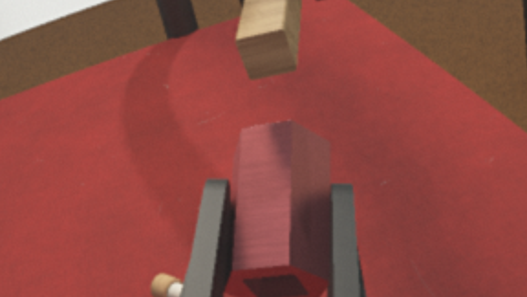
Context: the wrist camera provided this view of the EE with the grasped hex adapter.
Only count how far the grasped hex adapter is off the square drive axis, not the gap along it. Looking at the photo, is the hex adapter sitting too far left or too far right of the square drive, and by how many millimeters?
Too far right, 5 mm
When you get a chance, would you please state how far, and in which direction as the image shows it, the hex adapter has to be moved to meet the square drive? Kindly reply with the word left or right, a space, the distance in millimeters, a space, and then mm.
left 5 mm
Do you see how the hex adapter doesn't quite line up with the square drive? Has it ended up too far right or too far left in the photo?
It's ended up too far right.
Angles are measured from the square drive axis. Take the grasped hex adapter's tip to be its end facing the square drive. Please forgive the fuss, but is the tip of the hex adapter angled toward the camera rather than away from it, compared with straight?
Yes
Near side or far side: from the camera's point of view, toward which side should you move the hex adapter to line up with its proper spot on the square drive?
Near side
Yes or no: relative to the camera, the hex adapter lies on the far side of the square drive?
Yes
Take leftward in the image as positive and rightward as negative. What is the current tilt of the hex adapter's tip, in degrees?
3°
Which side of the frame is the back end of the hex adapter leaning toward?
Right
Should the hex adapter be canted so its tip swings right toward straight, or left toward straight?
Right
